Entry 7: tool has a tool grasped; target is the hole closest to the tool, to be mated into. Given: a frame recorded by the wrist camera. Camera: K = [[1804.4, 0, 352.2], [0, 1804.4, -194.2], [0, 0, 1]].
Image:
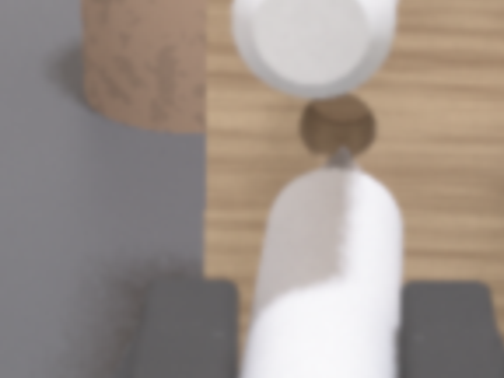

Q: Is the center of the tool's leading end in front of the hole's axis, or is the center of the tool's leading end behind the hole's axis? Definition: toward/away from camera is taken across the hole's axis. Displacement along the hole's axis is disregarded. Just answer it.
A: behind

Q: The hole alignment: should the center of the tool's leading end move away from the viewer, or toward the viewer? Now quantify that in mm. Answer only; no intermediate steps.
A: 2 mm toward

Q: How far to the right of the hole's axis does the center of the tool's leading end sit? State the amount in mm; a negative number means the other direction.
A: 1

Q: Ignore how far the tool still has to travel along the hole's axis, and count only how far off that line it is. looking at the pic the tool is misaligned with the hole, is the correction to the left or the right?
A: to the left
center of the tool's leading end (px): [343, 151]
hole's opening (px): [337, 127]
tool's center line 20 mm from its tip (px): [334, 235]
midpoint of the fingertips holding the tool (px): [318, 329]
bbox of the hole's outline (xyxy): [299, 91, 376, 164]
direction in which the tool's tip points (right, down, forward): [0.04, -0.23, 0.97]
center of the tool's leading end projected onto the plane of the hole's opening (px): [344, 145]
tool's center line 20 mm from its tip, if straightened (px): [332, 233]
